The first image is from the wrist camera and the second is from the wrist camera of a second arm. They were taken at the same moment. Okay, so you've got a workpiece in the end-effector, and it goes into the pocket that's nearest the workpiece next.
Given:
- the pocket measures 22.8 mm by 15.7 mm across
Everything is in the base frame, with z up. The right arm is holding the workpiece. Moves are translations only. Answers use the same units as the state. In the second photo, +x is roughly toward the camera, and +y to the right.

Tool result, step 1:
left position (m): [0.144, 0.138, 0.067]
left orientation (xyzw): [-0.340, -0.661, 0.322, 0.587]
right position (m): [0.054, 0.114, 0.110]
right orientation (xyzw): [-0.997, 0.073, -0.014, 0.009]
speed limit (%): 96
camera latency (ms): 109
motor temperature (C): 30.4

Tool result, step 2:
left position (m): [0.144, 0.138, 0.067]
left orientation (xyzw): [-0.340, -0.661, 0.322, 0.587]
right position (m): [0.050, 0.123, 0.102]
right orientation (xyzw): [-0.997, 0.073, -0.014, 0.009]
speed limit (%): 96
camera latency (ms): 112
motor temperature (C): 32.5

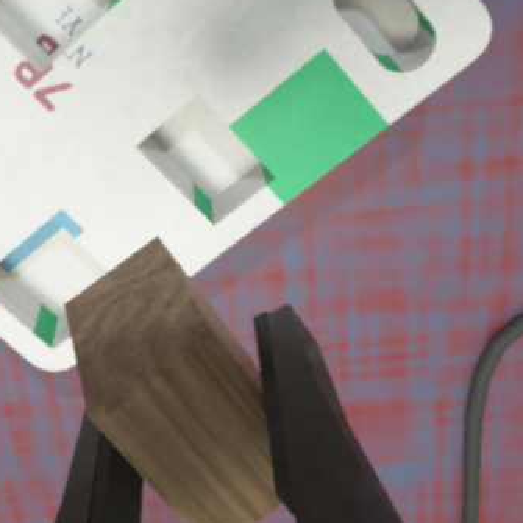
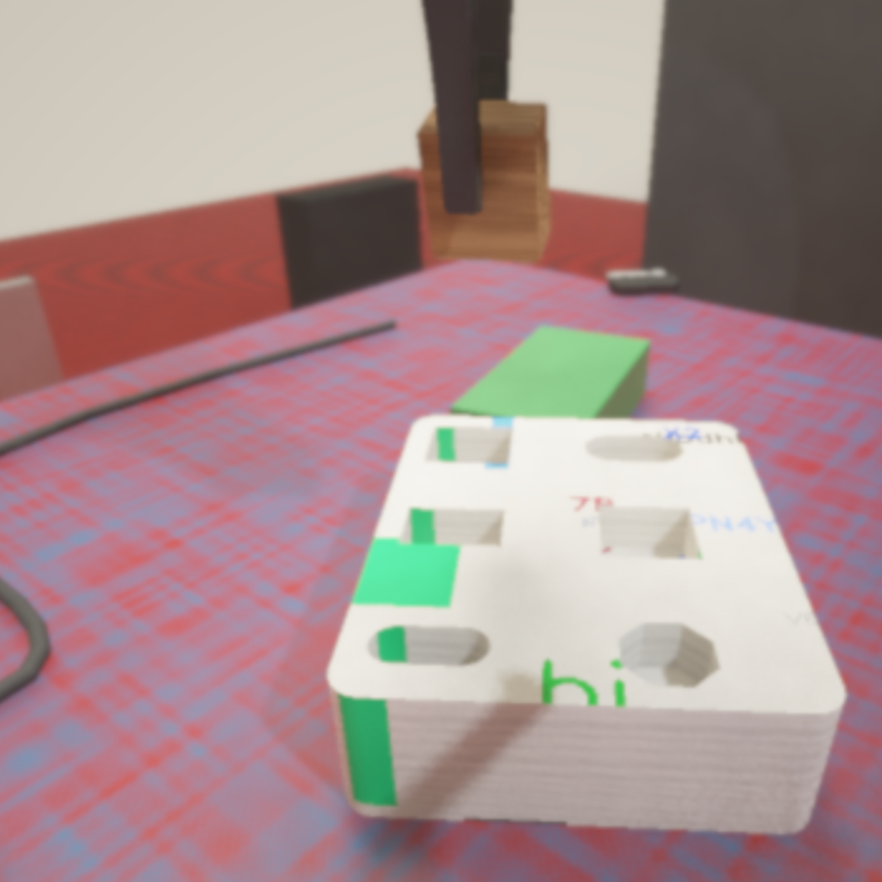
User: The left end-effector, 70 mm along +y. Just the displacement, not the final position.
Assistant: [0.000, 0.070, 0.000]

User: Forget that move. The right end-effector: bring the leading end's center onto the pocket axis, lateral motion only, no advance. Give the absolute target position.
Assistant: [0.052, 0.113, 0.102]
